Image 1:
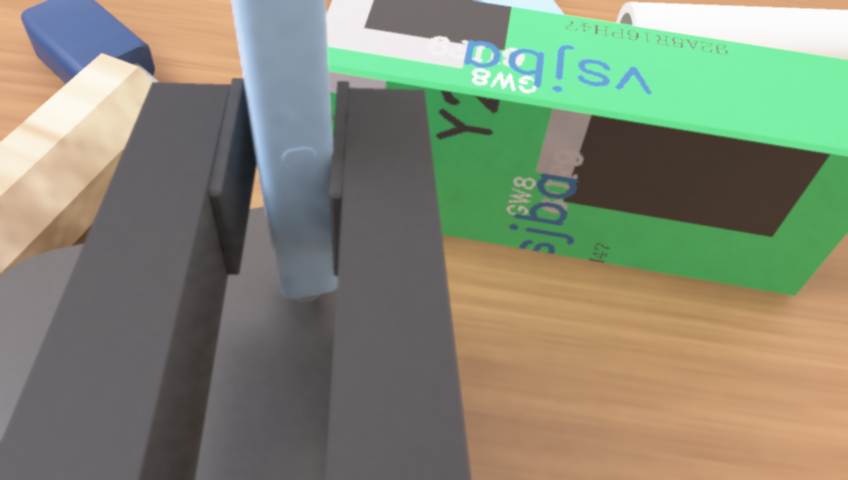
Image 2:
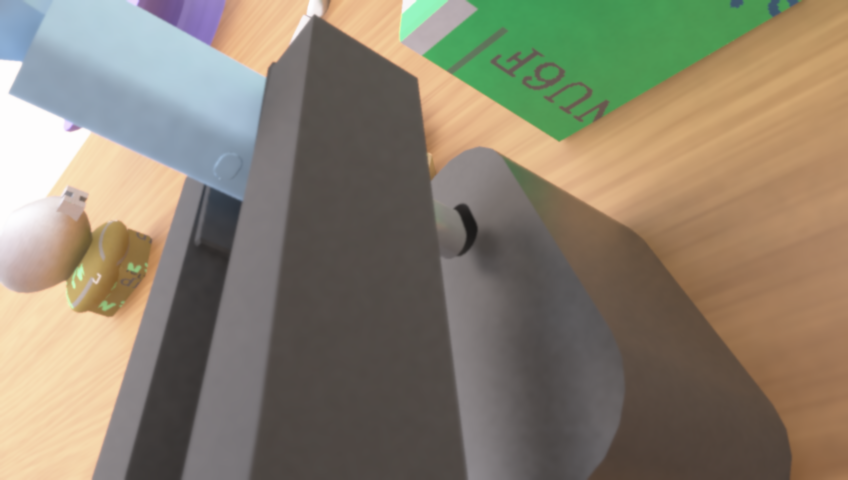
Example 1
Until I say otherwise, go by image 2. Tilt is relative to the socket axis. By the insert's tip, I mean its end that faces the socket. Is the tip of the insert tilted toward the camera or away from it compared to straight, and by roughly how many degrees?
Toward the camera, 2°
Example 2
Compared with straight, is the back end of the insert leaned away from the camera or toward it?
Away from the camera
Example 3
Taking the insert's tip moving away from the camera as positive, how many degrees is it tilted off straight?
-2°
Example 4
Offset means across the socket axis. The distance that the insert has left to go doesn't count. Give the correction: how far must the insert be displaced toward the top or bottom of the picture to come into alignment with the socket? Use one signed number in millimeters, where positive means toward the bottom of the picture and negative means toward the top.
-0.9 mm
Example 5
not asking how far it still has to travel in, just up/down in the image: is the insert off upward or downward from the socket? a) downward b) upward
a
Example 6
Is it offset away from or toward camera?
Toward
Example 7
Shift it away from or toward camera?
Away
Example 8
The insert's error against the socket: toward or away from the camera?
Toward
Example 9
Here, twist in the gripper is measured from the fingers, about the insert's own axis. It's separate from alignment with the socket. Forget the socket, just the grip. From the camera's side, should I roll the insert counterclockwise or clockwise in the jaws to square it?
clockwise
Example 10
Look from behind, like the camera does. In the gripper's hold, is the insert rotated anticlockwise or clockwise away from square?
It's rotated anticlockwise by 14 degrees.
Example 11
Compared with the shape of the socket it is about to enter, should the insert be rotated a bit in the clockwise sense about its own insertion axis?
No
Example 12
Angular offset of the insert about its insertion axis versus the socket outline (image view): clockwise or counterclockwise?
clockwise
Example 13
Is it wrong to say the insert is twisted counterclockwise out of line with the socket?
Yes
